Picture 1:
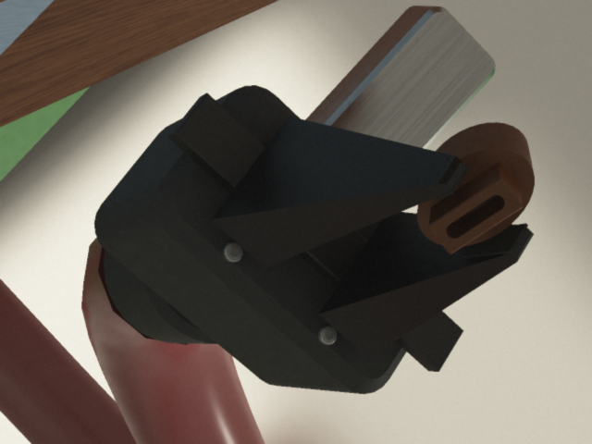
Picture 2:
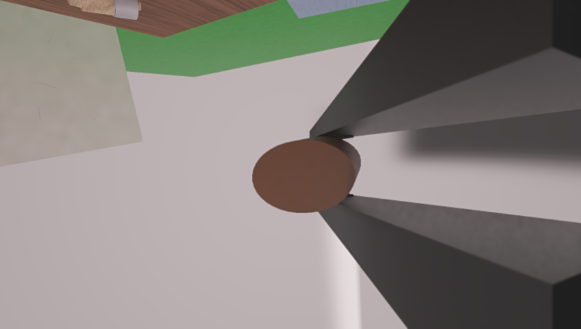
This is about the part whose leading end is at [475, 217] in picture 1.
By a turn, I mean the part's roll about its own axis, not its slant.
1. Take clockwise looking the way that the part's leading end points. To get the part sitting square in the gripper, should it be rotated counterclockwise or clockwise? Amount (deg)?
Clockwise, 6°
